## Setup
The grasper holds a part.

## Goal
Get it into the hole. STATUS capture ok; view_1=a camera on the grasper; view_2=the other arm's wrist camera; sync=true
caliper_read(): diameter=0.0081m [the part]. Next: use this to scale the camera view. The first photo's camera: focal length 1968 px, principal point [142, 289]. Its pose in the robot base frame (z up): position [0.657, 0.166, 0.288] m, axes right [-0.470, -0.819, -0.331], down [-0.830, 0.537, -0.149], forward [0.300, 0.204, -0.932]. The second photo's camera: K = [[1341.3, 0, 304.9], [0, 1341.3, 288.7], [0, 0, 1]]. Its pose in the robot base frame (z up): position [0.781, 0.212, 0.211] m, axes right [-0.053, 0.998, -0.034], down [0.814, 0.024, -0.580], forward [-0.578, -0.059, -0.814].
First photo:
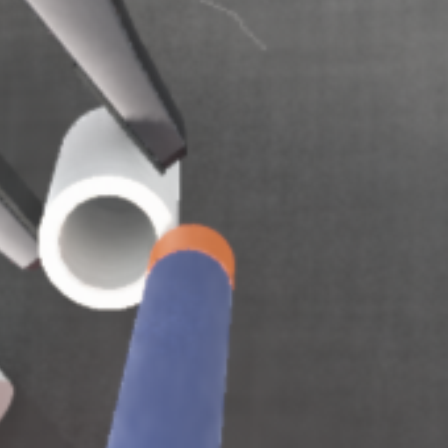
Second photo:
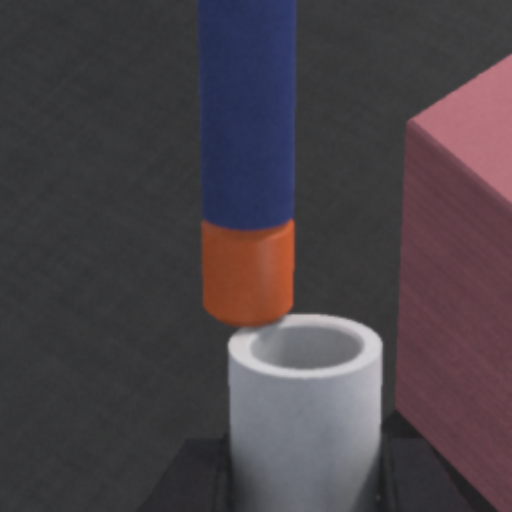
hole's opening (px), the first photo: [108, 243]
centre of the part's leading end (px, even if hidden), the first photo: [192, 262]
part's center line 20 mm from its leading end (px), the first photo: [182, 327]
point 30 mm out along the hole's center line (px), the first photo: [92, 353]
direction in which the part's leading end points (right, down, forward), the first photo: [0.07, -0.29, 0.95]
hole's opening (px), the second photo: [305, 344]
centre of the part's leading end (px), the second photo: [248, 312]
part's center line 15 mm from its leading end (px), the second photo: [247, 154]
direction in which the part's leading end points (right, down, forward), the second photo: [-0.01, 0.91, 0.42]
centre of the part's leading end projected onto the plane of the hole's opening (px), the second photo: [248, 315]
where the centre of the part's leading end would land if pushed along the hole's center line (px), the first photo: [192, 261]
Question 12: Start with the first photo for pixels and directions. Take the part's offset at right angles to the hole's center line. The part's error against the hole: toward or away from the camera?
Away
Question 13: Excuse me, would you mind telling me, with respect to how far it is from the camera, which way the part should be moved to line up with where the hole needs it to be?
Nearer the camera
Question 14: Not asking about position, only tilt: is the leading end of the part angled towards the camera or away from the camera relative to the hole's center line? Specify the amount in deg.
1° away
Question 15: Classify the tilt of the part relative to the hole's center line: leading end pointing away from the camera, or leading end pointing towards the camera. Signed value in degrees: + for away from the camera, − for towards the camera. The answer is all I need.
+1
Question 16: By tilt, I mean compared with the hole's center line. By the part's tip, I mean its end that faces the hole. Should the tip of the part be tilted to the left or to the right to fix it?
The tip should be tilted to the left.
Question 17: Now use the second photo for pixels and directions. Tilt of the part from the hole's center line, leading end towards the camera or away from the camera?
away
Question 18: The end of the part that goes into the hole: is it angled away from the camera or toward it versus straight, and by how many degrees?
Away from the camera, 3°
